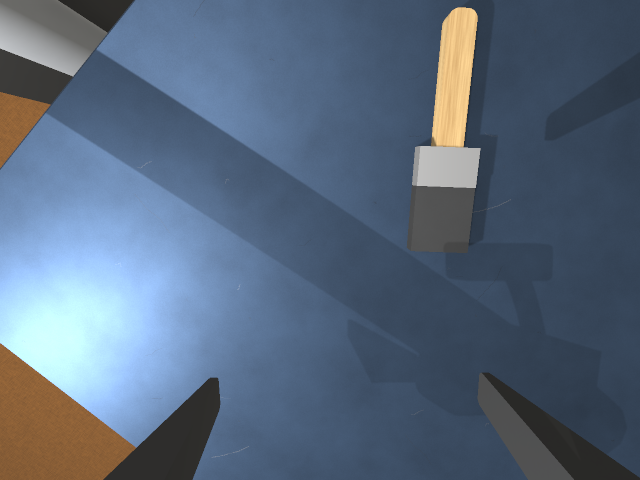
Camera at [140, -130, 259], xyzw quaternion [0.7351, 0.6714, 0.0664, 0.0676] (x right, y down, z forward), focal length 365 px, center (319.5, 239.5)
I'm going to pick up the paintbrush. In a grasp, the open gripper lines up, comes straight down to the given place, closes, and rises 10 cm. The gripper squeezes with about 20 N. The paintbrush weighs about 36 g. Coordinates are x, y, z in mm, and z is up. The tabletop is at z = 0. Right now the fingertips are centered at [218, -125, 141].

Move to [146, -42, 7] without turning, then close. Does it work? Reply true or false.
true

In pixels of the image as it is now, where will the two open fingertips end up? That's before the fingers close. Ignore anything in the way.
[378, 167] and [515, 165]

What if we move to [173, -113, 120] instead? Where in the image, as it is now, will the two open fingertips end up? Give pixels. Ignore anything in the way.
[249, 252] and [487, 247]

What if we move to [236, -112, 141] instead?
[263, 431] and [516, 426]
